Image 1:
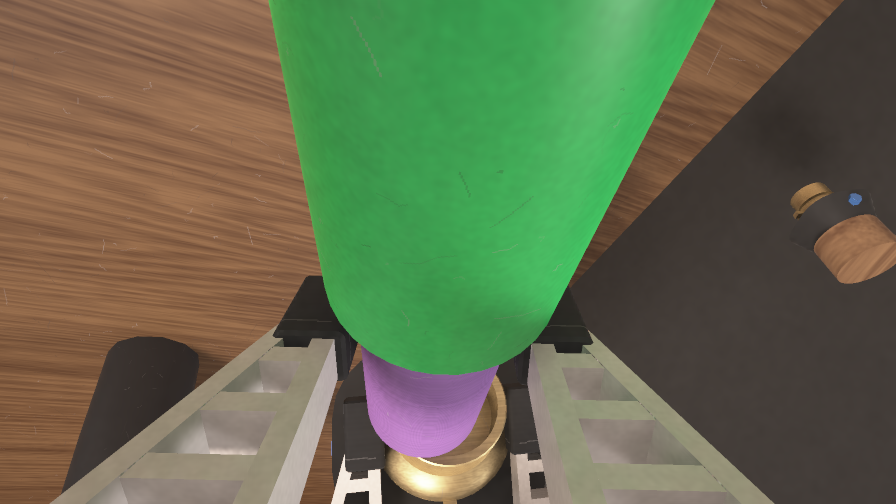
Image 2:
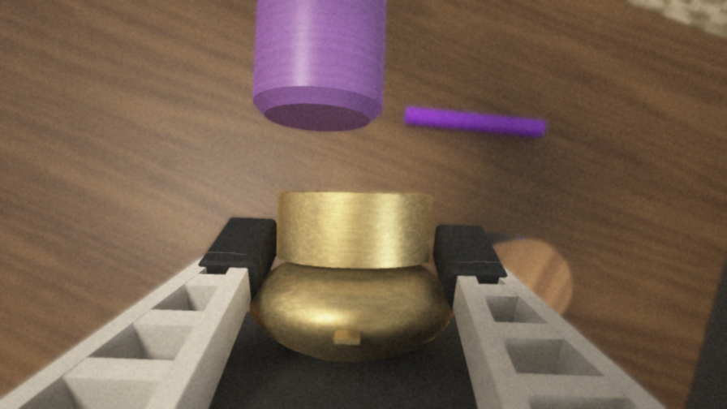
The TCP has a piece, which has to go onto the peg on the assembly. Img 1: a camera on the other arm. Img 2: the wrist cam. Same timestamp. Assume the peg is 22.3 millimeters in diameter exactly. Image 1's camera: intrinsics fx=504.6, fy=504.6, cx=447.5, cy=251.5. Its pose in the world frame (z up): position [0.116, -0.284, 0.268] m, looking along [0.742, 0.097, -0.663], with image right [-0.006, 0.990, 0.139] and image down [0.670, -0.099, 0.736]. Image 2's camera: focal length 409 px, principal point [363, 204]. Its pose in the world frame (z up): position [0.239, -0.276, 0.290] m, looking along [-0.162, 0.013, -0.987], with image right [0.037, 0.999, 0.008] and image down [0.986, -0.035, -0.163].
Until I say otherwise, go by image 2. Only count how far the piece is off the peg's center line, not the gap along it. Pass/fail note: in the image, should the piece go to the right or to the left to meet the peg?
To the left
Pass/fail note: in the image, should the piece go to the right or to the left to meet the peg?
To the left
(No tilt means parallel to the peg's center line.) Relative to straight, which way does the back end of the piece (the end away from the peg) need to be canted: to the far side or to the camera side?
Camera side
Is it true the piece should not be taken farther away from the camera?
Yes
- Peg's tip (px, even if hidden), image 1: [423, 403]
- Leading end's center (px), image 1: [448, 402]
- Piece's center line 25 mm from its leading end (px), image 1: [440, 430]
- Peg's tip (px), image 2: [318, 119]
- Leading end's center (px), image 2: [354, 193]
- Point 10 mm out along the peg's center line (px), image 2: [315, 176]
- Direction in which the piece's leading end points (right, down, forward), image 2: [0.02, -1.00, 0.00]
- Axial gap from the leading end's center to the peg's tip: 12 mm
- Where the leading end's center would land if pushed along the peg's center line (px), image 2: [357, 126]
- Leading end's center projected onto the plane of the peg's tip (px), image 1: [453, 382]
